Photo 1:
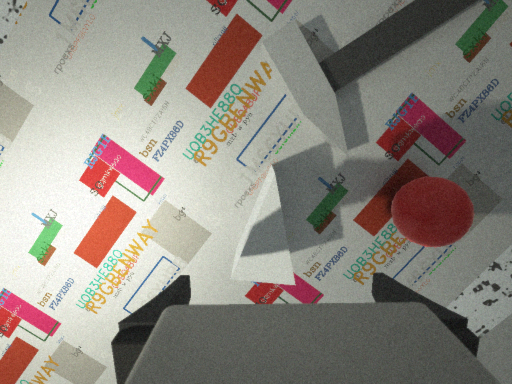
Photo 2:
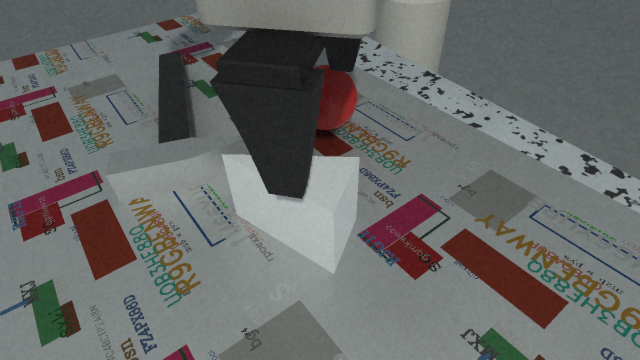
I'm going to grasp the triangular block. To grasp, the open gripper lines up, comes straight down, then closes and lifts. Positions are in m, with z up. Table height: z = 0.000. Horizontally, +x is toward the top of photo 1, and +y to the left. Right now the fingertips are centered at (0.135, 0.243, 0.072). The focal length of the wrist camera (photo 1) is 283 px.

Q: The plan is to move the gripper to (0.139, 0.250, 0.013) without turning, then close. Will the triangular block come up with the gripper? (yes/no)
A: yes
